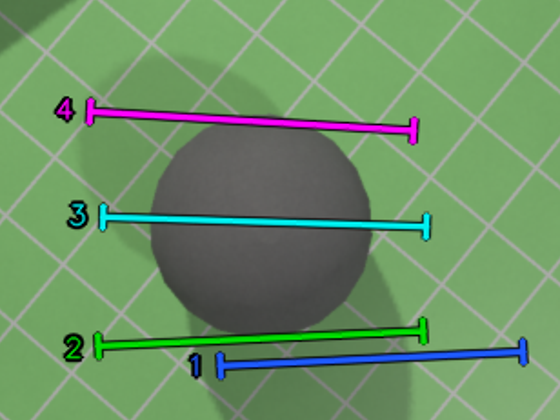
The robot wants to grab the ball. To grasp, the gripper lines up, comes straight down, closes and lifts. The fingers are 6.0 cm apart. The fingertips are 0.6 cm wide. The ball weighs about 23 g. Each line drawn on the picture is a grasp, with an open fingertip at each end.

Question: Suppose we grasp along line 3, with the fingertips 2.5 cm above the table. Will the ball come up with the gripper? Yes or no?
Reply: Yes
